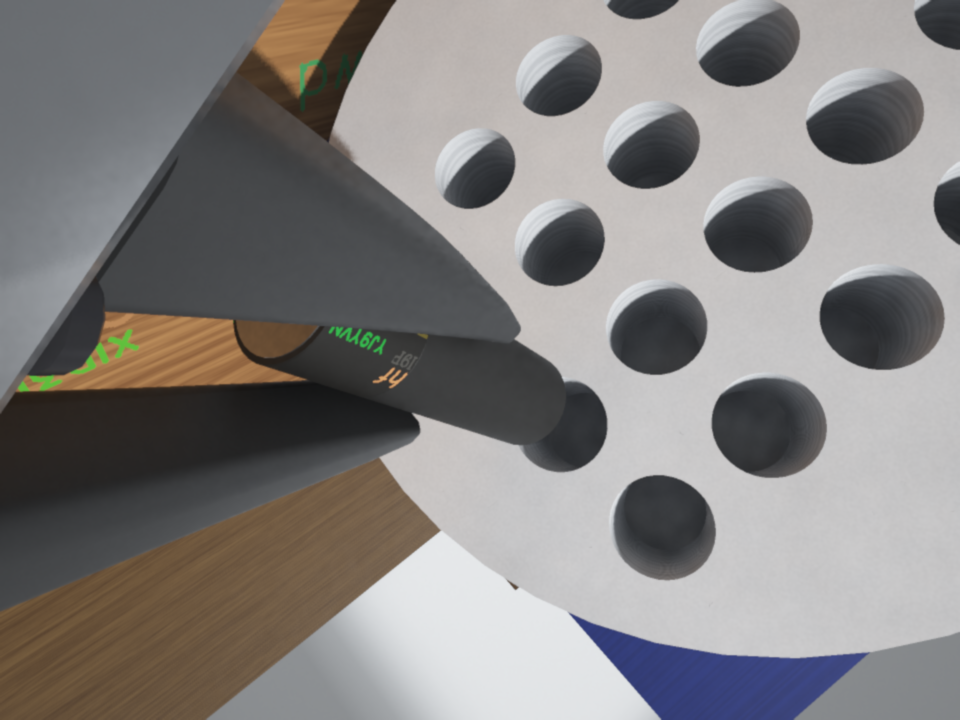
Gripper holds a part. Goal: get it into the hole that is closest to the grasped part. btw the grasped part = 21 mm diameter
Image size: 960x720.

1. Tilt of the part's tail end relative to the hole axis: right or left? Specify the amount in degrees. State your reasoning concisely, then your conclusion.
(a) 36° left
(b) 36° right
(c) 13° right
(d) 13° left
Tip at x=523, y=399
50 mm back along its center line: x=382, y=333
If it were straight, that would be at x=443, y=372
The difference has a component of 66.7 px left
At about 5.99 px/mm, that's 66.7 / 5.99 = 11.1 mm
Its tail end leans asin(11.1 / 50) = 13° that way, so its tip points right
So: d
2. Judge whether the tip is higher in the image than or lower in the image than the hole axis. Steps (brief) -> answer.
Tip at x=523, y=399, hole at x=559, y=424
Gap along the axis ≈ 10.0 mm
Pushed straight in, it lands at x=533, y=402
Its miss has a component of 21.9 px up in the image
Scale that way ≈ 4.17 px/mm
Offset = 21.9 / 4.17 = 5.3 mm
So: higher
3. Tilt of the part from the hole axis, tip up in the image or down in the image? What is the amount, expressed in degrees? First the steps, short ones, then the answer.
Tip at x=523, y=399
50 mm back along its center line: x=382, y=333
If it were straight, that would be at x=443, y=372
The difference has a component of 43.8 px up in the image
At about 6.43 px/mm, that's 43.8 / 6.43 = 6.8 mm
Its tail end leans asin(6.8 / 50) = 8° that way, so its tip points down in the image
So: down, 8°
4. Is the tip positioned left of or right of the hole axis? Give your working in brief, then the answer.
Tip at x=523, y=399, hole at x=559, y=424
Gap along the axis ≈ 10.0 mm
Pushed straight in, it lands at x=533, y=402
Its miss has a component of 25.8 px left
Scale that way ≈ 4.1 px/mm
Offset = 25.8 / 4.1 = 6.3 mm
So: left
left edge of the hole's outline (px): x=513, y=424
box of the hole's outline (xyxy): [513, 377, 607, 472]
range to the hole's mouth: 14.5 cm
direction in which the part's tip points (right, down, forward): [0.51, 0.26, 0.82]
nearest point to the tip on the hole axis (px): x=551, y=422
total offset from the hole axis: 8.2 mm
